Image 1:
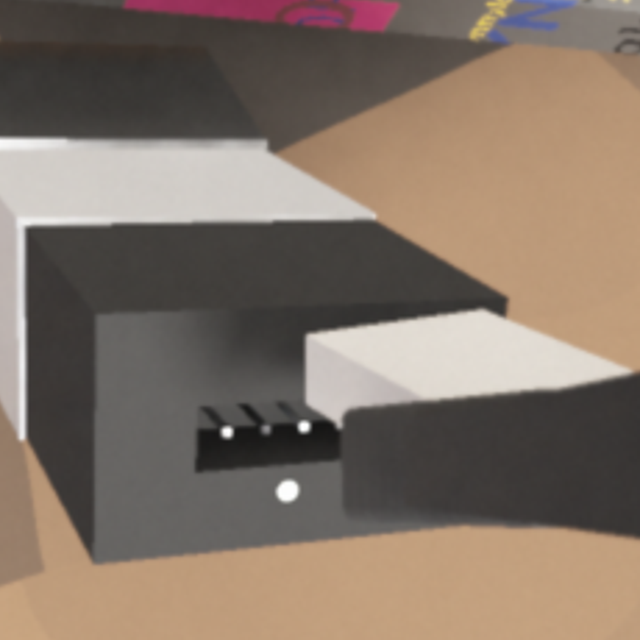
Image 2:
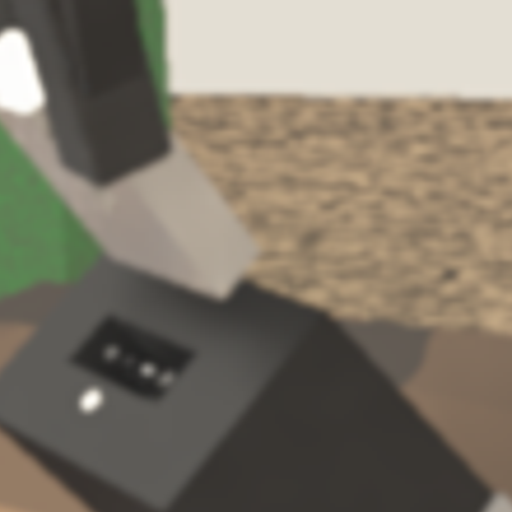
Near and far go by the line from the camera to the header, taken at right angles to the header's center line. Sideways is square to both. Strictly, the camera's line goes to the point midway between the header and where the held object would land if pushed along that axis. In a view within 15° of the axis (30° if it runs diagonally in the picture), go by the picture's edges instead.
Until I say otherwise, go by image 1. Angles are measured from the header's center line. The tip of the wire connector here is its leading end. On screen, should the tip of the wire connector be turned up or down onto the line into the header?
up

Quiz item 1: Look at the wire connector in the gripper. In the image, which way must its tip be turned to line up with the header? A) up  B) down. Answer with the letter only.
A

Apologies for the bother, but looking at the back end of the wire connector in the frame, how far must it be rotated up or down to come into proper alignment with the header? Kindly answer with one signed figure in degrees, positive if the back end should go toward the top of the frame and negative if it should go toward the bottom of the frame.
-3°

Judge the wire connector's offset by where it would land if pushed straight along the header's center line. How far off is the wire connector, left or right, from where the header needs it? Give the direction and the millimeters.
8.1 mm right

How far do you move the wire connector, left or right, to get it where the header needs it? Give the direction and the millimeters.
8.1 mm left

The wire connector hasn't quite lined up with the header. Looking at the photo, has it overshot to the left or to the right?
It has overshot to the right.

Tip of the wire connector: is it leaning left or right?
Left.

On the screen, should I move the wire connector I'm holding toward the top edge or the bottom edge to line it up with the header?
bottom

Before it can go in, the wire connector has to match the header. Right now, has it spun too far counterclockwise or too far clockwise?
counterclockwise

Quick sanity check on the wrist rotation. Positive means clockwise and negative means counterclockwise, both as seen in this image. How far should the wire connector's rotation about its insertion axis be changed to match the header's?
3°

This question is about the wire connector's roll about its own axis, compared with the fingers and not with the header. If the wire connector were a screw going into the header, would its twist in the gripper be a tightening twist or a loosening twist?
It would be a loosening twist of 8 degrees.
